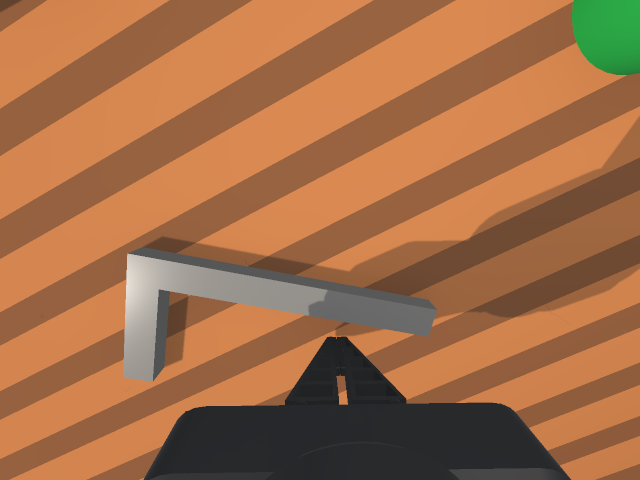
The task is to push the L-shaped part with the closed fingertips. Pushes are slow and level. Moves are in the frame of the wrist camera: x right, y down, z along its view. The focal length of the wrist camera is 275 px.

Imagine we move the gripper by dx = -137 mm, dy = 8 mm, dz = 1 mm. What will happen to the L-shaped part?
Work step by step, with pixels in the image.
The push goes from (336, 340) to (99, 354).
In the image, it goes mostly left.
The center of mass is at (248, 302).
The push's line passes below the center of mass.
Pushing left, below the center of mass, turns it clockwise.
Answer: It slides, and turns clockwise by about 10° (seen from above).
